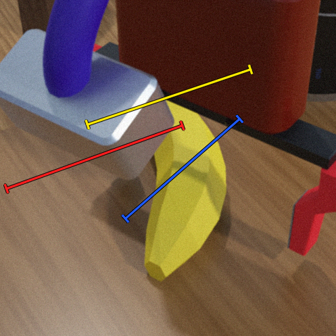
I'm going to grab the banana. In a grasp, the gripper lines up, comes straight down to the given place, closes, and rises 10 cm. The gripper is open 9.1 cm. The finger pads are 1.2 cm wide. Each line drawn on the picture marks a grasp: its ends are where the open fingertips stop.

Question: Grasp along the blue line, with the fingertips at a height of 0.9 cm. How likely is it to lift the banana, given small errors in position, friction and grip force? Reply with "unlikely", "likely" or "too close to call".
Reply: likely
